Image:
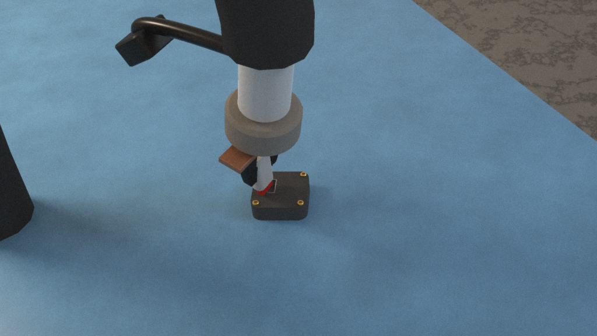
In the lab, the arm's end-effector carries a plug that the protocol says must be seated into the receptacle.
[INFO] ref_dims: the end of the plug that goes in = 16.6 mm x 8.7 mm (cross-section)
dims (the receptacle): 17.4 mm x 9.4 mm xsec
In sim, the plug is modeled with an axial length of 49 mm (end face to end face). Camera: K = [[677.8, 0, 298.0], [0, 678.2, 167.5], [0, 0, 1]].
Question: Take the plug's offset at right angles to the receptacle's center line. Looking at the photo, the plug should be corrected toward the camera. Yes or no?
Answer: No
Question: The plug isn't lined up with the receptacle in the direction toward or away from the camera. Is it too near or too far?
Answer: Too near
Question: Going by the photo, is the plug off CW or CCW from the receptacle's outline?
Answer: It's off 30° CW.
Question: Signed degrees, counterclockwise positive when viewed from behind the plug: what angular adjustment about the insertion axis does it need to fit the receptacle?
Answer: +30
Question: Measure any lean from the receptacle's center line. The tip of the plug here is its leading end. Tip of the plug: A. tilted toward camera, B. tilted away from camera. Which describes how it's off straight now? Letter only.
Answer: B
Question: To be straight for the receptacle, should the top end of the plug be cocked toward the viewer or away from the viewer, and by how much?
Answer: Away from the viewer, 7°
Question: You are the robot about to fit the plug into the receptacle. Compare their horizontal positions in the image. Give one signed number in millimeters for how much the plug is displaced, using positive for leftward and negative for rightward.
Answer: +5.8 mm
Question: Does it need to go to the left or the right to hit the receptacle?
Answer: right
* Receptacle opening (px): (270, 186)
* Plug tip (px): (264, 188)
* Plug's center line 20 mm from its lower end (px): (261, 174)
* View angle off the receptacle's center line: 48 deg
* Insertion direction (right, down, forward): [0.07, 0.75, 0.66]
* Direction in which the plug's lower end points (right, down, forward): [0.07, 0.66, 0.75]
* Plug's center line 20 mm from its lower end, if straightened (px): (261, 172)
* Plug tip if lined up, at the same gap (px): (269, 184)
